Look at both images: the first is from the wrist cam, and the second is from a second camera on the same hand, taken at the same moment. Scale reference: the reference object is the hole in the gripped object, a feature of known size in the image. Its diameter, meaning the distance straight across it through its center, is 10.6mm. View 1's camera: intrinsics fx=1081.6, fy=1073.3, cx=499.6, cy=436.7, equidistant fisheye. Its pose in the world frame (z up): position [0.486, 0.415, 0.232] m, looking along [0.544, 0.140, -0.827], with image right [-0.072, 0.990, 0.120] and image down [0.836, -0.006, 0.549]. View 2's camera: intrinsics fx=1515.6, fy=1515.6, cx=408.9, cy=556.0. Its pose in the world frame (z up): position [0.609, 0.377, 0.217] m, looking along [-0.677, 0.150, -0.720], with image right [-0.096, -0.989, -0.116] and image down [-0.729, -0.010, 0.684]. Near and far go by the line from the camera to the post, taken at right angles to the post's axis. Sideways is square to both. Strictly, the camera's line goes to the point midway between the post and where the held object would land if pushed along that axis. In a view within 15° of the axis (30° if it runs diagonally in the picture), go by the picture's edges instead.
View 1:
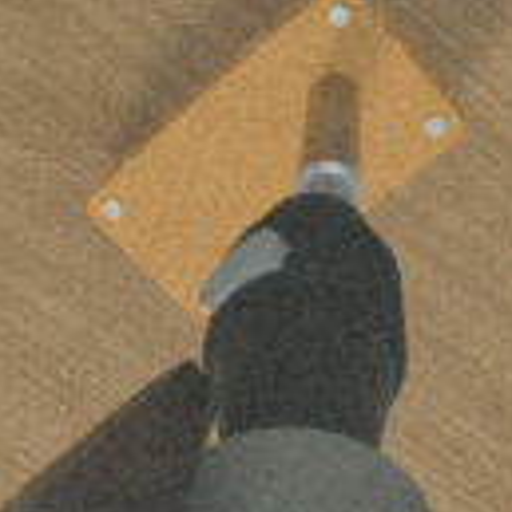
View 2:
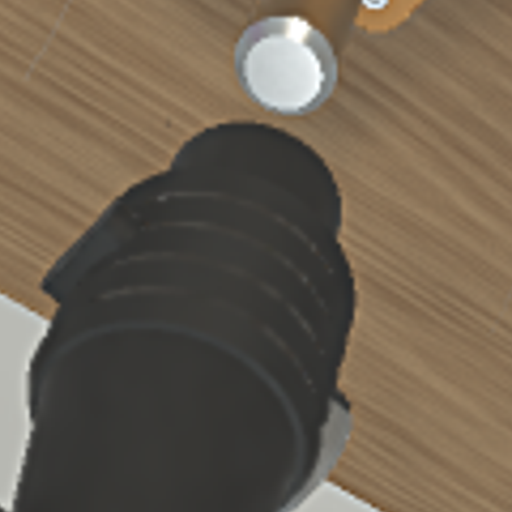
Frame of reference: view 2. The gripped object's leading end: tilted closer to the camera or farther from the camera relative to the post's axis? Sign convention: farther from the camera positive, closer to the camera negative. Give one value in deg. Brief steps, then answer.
If it were straight, the gripped object would be seen about 33° from end-on
It's seen about 33° from end-on
Its rear end leans 33 - 33 = 0°
Final answer: 0

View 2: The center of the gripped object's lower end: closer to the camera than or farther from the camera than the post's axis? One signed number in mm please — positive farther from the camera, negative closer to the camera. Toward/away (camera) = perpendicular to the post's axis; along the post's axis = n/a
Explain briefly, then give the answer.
View 2: leading end at (254, 202), post at (283, 73)
View 1: leading end at (313, 246), post at (327, 196)
Let g be the gap along the axis, d the offset away from view 2's camera, and s the offset to the right in view 2
s ≈ 1.7 mm
In view 2 it looks 11.1 mm out along the axis: 0.47 g + 0.88 d - 0.01 s = 11.1
In view 1 it looks 6.8 mm out along the axis: 0.35 g - 0.85 d - 0.39 s = 6.8
Solving: g = 22.6 mm, d = 0.5 mm
Final answer: 0.5
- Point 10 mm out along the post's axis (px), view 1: (325, 220)
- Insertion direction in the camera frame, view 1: [-0.12, -0.55, 0.83]
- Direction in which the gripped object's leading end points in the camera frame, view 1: [-0.12, -0.55, 0.83]
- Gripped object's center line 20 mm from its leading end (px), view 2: (205, 334)
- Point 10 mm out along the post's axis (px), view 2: (264, 121)
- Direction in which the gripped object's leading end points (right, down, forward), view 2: [0.12, -0.68, 0.72]
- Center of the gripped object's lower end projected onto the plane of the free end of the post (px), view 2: (297, 84)
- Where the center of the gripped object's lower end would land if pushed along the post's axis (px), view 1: (318, 188)
